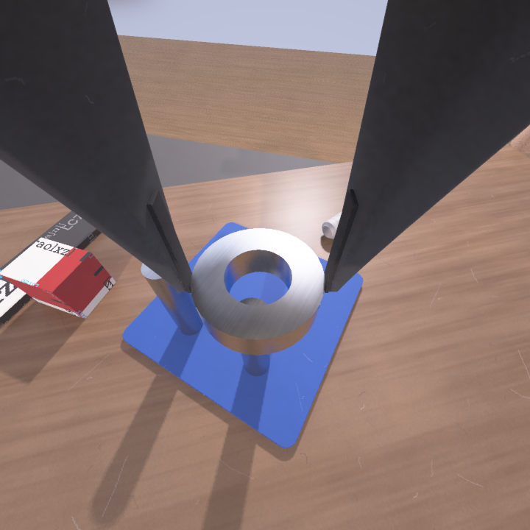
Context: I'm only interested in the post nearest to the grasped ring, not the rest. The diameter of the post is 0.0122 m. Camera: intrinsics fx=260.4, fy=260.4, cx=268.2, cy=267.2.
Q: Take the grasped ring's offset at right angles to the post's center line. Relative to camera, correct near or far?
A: Near
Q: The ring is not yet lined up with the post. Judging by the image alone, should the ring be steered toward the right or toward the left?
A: Toward the left
